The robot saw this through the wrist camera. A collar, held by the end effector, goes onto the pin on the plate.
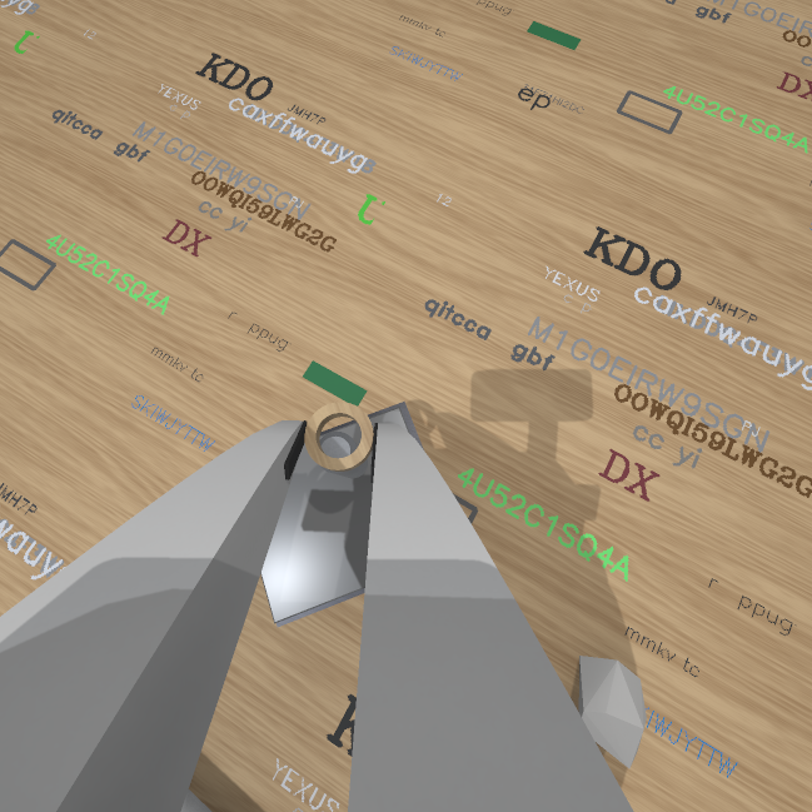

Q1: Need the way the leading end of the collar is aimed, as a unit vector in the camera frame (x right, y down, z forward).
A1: [0.06, 0.25, 0.97]
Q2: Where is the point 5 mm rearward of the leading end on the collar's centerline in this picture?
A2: (338, 435)
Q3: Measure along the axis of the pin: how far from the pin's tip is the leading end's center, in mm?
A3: Hard to tell from nearly end-on: roughly 0 to 7 mm. A look from the side would help.
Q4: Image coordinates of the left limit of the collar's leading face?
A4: (308, 438)
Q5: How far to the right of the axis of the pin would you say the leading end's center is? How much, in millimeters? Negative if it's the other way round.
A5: +2.3
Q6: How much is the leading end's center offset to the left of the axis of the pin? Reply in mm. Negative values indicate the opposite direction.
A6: -2.3
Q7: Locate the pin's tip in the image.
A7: (335, 451)
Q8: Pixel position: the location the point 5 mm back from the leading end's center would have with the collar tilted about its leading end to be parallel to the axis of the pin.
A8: (339, 436)
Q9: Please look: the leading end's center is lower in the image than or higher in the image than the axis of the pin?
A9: higher
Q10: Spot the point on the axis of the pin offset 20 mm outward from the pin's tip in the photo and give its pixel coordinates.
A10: (323, 444)
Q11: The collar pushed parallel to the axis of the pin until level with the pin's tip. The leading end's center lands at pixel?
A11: (342, 439)
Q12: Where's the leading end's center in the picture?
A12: (341, 438)
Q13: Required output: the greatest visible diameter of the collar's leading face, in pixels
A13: 67 px
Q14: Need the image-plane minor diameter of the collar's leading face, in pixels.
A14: 64 px
